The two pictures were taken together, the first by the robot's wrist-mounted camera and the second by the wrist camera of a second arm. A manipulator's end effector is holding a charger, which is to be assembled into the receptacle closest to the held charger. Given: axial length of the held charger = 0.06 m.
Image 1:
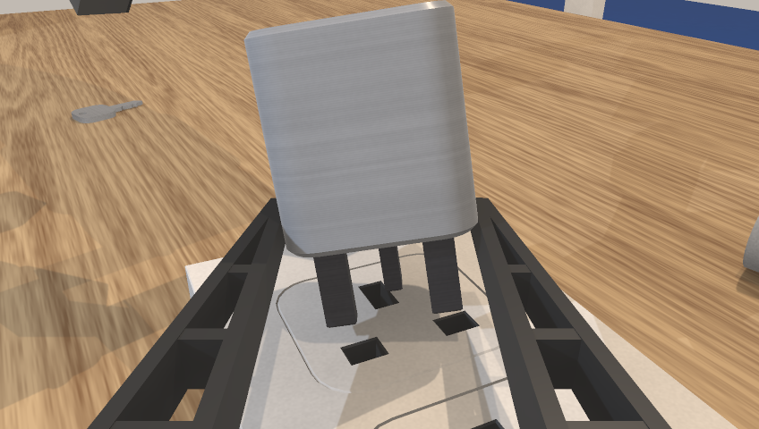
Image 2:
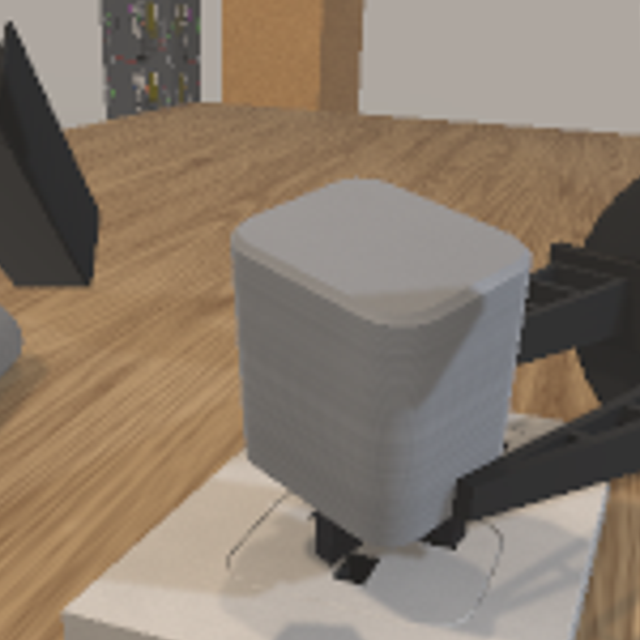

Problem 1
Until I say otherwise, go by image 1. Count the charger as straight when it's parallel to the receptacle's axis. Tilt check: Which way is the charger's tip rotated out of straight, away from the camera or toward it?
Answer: The tip is rotated 12° toward the camera.
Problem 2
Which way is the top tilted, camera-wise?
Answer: Away from the camera.
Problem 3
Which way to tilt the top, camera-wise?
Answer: Toward the camera.
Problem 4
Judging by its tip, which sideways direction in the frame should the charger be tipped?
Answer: Left
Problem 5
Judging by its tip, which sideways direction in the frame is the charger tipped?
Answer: Right
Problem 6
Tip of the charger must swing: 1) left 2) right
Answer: 1
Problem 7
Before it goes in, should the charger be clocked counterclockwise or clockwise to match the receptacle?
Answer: counterclockwise
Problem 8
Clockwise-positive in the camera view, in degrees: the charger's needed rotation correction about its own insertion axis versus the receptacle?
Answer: -25°
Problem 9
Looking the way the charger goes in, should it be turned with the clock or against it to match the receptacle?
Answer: Against it
